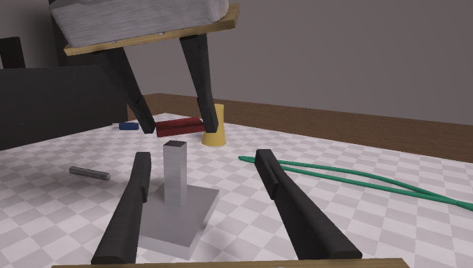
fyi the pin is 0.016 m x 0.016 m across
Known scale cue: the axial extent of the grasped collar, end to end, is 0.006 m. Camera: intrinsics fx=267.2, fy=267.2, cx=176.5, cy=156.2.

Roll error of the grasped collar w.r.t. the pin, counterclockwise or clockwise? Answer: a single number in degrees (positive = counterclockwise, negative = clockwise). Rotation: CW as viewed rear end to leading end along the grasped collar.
27
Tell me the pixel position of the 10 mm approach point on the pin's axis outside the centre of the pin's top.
(174, 132)
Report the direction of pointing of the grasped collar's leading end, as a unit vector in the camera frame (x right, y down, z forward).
[0.12, 0.94, 0.31]
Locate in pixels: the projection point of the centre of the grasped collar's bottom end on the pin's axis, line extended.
(174, 132)
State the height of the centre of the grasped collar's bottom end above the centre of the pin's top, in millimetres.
9.9 mm
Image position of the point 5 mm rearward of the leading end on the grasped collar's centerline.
(178, 123)
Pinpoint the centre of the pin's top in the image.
(175, 143)
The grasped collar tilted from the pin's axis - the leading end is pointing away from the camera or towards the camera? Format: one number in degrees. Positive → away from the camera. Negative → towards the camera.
-2
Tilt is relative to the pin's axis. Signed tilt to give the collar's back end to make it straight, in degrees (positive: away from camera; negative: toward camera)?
-2°
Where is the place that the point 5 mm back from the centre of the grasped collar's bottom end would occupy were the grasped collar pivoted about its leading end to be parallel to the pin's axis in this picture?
(179, 123)
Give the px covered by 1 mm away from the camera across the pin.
0.4
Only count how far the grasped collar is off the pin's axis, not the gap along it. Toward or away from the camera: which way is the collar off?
Away from the camera
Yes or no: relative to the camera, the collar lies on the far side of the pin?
Yes
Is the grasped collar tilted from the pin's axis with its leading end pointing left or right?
right
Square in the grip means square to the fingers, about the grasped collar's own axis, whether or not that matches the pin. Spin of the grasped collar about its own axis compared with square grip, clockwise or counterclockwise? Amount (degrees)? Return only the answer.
counterclockwise, 27°
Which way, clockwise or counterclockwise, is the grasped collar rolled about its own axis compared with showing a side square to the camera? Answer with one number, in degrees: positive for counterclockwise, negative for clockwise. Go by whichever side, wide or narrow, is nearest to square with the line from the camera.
4
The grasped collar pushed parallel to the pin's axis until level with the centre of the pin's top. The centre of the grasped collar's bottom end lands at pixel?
(179, 140)
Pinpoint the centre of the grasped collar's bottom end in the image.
(179, 129)
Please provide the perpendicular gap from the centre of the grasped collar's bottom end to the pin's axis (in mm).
10.4 mm
